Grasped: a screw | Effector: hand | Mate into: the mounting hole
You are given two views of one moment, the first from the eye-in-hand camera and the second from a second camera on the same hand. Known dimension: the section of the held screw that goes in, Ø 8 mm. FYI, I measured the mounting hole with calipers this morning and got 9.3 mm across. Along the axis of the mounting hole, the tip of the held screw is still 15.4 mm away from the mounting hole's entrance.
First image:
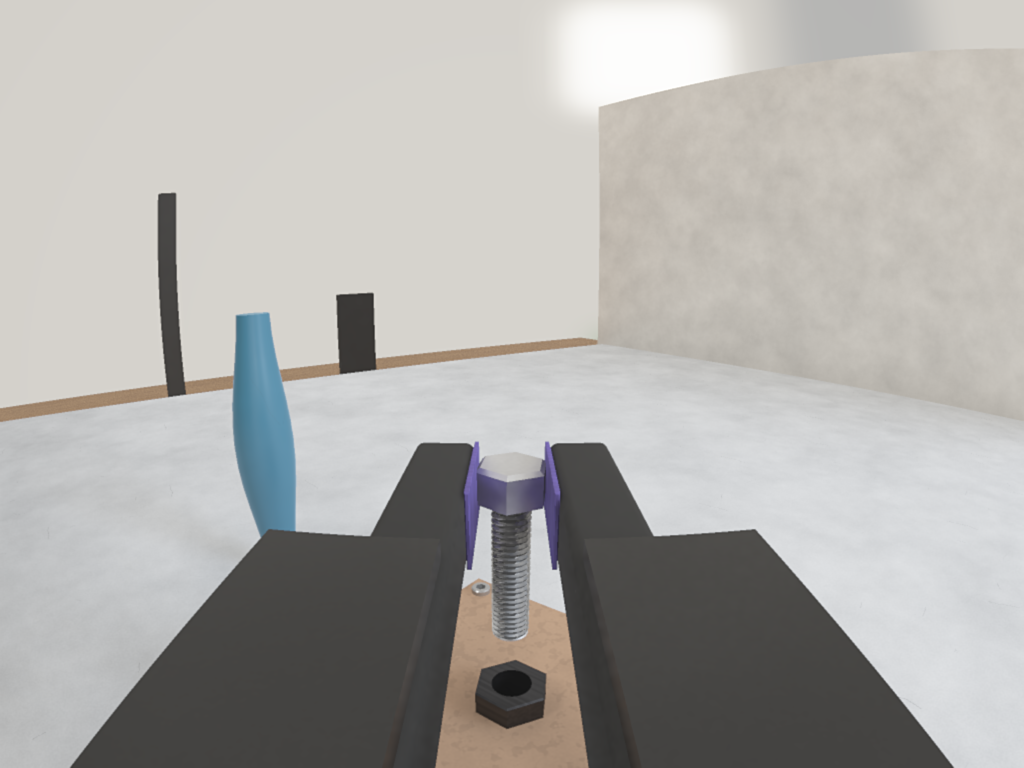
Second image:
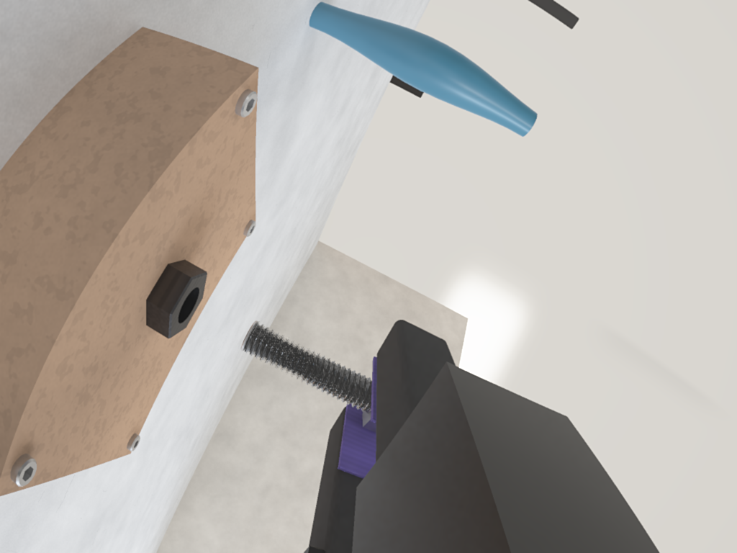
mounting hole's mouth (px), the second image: [188, 305]
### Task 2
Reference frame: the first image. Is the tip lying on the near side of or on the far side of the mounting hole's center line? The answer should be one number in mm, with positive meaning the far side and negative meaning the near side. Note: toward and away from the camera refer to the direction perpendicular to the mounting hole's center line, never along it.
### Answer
0.7
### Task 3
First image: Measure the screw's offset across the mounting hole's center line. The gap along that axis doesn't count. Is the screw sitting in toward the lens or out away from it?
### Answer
out
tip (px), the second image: [248, 335]
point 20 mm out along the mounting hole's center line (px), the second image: [265, 347]
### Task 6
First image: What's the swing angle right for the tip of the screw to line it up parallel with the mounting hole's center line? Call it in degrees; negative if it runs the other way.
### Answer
0
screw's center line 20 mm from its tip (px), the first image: [510, 553]
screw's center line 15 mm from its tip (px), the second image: [307, 366]
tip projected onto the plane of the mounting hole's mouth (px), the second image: [190, 303]
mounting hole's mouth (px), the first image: [511, 683]
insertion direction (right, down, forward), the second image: [-0.89, -0.46, -0.09]
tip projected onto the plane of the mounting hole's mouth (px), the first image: [510, 680]
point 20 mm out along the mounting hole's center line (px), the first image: [511, 616]
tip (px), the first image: [510, 631]
